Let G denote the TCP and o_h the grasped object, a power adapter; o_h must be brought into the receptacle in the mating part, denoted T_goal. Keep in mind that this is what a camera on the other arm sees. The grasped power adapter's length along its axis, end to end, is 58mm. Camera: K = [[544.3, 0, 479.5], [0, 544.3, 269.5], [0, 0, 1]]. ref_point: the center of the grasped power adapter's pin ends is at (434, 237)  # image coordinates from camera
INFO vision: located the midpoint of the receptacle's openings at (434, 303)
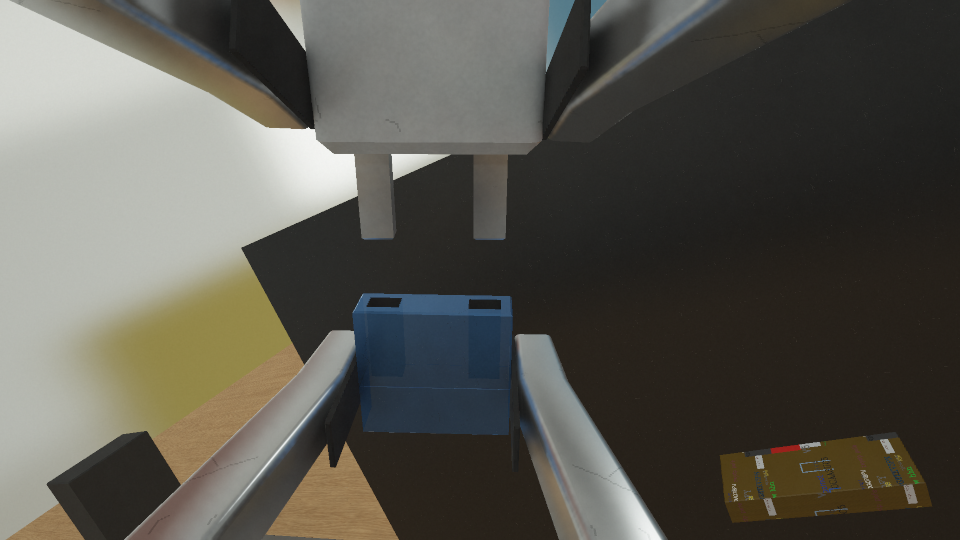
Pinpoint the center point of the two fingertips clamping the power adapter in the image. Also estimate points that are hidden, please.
(430, 105)
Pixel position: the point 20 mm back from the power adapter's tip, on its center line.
(431, 136)
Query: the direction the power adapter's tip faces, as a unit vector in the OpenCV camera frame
[-0.01, 0.91, 0.42]
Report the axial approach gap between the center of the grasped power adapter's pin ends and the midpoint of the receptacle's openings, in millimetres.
17
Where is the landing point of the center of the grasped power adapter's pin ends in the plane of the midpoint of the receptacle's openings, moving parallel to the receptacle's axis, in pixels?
(436, 311)
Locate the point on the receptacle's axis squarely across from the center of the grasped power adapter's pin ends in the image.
(432, 230)
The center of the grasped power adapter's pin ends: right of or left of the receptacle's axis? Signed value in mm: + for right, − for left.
0
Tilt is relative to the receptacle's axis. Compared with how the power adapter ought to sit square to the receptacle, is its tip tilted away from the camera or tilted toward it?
Away from the camera
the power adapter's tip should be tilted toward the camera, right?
yes
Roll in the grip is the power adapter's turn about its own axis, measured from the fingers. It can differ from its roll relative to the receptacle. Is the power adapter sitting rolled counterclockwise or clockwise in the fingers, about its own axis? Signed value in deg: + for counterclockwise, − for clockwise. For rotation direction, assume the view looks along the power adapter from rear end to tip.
0
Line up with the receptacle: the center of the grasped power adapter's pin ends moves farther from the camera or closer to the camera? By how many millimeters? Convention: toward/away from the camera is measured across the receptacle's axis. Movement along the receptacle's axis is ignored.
4 mm farther
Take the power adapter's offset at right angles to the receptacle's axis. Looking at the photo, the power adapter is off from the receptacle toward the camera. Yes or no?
Yes
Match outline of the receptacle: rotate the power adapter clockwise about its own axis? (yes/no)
Yes
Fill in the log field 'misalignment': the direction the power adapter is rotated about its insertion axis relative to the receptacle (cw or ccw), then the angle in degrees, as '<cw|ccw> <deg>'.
ccw 2
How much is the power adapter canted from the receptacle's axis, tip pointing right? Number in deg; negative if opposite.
0
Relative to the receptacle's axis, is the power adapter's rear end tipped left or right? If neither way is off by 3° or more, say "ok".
ok
